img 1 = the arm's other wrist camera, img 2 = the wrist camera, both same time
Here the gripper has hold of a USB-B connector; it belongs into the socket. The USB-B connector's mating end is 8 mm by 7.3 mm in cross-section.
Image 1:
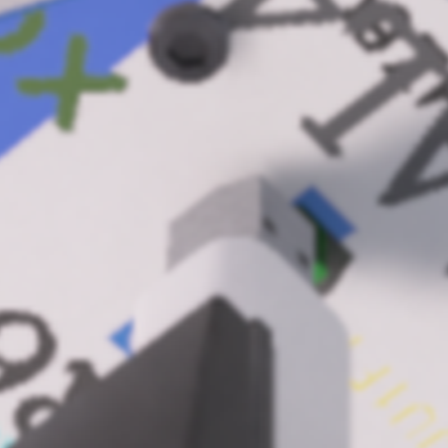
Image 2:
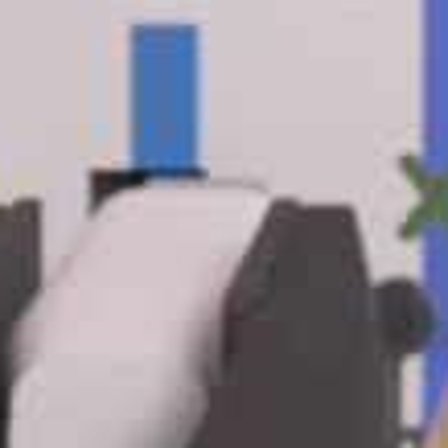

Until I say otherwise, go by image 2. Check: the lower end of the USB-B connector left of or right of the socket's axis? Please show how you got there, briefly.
Leading end at [209, 230], socket at [148, 223]
Gap along the axis ≈ 1.4 mm
Pushed straight in, it lands at [212, 225]
Its miss has a component of 63.9 px right
Scale that way ≈ 14.3 px/mm
Offset = 63.9 / 14.3 = 4.5 mm
Final answer: right
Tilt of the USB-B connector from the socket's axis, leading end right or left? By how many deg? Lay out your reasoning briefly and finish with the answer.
Leading end at [209, 230]
30 mm back along its center line: [152, 350]
If it were straight, that would be at [136, 355]
The difference has a component of 15.4 px right
At about 17.59 px/mm, that's 15.4 / 17.59 = 0.9 mm
Its rear end leans asin(0.9 / 30) = 2° that way, so its leading end points left
Final answer: left, 2°
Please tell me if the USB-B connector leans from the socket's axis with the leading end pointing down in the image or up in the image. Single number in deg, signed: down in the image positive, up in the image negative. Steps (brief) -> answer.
Leading end at [209, 230]
30 mm back along its center line: [152, 350]
If it were straight, that would be at [136, 355]
The difference has a component of 4.8 px up in the image
At about 17.59 px/mm, that's 4.8 / 17.59 = 0.3 mm
Its rear end leans asin(0.3 / 30) = 1° that way, so its leading end points down in the image
Final answer: 1
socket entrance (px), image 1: [287, 260]
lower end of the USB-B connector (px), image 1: [247, 228]
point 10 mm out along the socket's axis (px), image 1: [289, 341]
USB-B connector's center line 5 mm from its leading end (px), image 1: [245, 267]
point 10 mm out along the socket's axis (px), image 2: [123, 259]
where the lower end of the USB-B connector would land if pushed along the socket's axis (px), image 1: [247, 218]
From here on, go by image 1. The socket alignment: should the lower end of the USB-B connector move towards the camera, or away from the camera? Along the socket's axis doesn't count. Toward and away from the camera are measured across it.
away
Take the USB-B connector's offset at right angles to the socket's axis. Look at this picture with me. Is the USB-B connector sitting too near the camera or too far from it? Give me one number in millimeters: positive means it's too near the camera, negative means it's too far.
+3.5 mm
